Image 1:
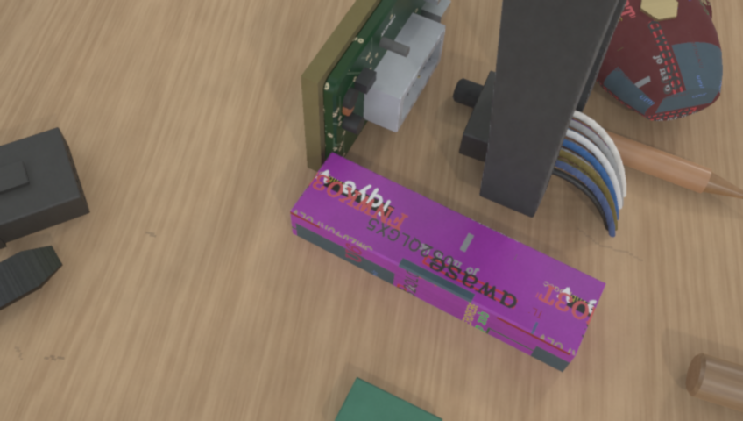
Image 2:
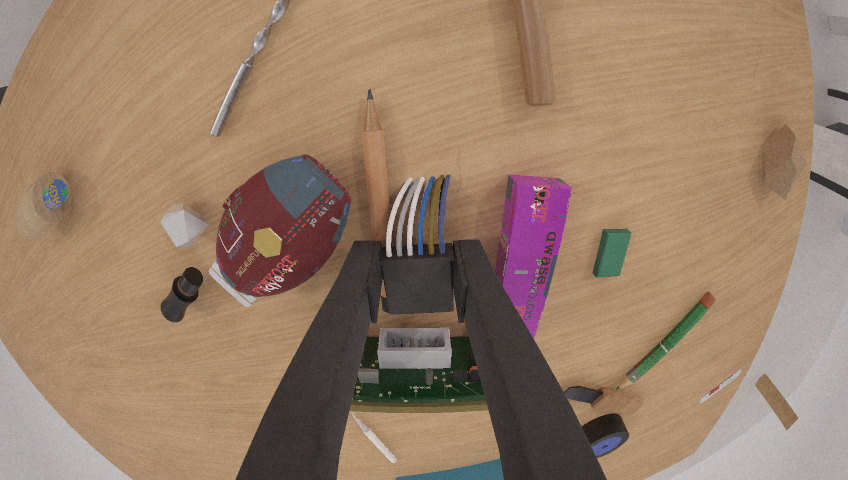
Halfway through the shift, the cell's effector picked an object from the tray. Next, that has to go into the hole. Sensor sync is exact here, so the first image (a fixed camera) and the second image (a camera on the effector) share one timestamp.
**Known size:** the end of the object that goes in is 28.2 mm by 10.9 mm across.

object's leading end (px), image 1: (474, 111)
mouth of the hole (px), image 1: (421, 79)
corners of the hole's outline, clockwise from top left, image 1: (441, 37), (438, 61), (401, 121), (403, 98)
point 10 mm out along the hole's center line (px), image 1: (450, 90)
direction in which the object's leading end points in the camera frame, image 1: [-0.92, -0.34, 0.17]
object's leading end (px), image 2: (421, 306)
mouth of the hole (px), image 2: (414, 339)
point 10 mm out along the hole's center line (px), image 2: (414, 323)
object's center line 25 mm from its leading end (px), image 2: (416, 257)
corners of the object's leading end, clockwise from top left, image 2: (391, 300), (452, 296), (454, 311), (389, 315)
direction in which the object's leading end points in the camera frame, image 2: [0.08, 0.89, 0.44]
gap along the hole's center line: 20.0 mm
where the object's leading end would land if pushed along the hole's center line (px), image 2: (422, 338)
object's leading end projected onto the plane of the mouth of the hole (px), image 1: (416, 87)

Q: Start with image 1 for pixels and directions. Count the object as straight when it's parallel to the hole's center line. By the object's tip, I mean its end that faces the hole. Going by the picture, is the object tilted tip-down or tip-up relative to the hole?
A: tip-down

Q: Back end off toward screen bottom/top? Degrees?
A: Toward screen top, 4°

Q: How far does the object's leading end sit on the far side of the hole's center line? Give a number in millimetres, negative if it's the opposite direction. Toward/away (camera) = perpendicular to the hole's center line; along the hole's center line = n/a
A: -1.8

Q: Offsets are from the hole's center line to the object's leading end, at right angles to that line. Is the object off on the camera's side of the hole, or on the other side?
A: the camera's side

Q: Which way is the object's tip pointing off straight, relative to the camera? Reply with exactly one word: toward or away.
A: toward

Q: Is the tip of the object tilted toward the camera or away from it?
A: toward

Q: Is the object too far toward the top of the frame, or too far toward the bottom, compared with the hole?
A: Too far toward the bottom

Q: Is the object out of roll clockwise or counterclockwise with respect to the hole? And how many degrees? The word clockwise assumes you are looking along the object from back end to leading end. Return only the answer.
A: clockwise, 2°

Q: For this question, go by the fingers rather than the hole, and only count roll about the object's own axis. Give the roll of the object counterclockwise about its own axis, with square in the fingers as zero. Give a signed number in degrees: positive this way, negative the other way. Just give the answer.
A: -2
